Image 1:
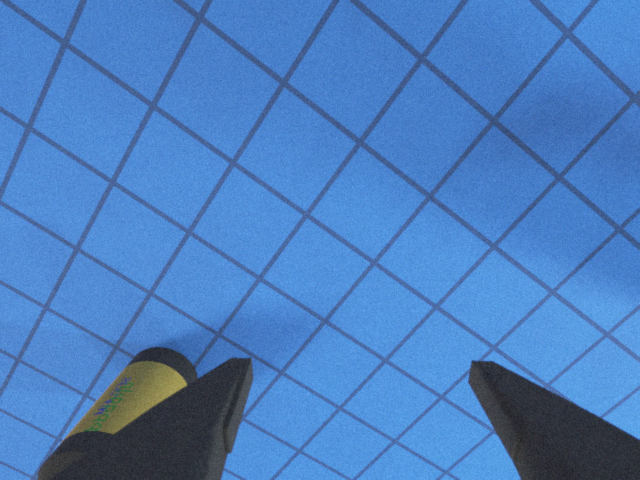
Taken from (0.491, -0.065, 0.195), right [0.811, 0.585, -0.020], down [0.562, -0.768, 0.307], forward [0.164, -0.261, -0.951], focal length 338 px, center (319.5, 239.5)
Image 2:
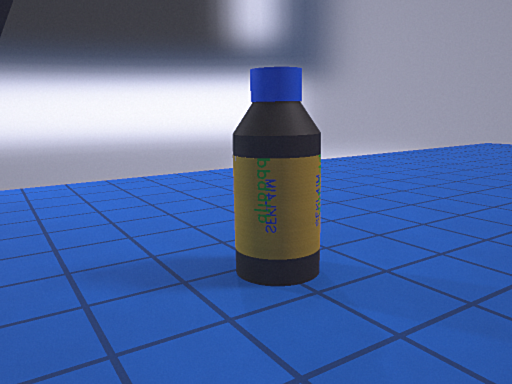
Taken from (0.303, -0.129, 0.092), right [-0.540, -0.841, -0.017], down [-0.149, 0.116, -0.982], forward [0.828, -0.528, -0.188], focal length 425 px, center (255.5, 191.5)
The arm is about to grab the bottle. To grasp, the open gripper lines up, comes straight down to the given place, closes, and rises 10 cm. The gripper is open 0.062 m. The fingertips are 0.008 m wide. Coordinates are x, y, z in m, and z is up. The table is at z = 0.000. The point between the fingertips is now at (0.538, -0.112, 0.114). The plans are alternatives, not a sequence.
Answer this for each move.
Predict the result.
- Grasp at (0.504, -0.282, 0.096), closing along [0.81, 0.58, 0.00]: A finger catches its edge, and pushes it aside.
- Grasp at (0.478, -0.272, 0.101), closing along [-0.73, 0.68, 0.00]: A finger catches its edge, and pushes it aside.
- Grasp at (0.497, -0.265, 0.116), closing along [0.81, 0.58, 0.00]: The fingers miss it, and close on air.
